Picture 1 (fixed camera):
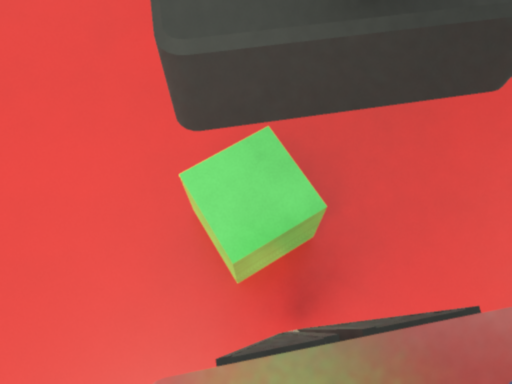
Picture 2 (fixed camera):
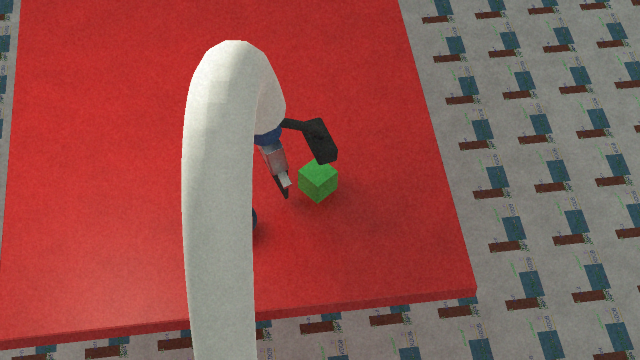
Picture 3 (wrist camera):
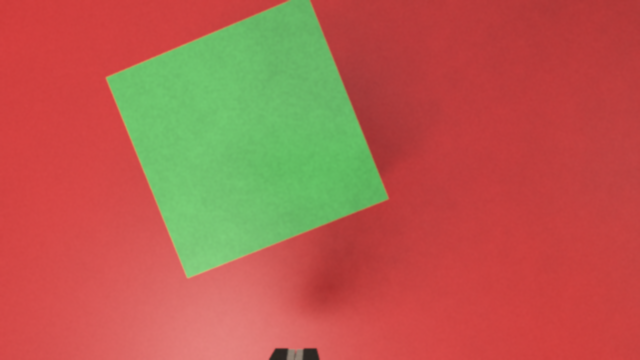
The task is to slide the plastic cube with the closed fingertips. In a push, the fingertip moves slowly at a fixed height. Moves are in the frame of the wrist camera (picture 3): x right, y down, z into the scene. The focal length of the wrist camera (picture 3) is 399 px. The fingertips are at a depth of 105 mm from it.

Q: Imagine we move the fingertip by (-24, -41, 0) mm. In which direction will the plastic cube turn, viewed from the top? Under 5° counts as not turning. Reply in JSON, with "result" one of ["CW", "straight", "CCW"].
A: {"result": "CW"}

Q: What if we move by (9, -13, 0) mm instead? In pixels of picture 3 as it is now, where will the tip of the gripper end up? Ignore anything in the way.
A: (330, 307)
